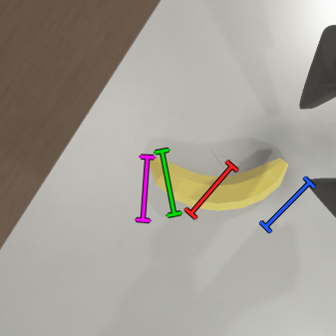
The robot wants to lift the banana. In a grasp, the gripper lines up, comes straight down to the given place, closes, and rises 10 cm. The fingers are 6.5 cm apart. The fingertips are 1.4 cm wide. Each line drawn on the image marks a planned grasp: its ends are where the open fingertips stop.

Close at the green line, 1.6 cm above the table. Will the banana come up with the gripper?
No
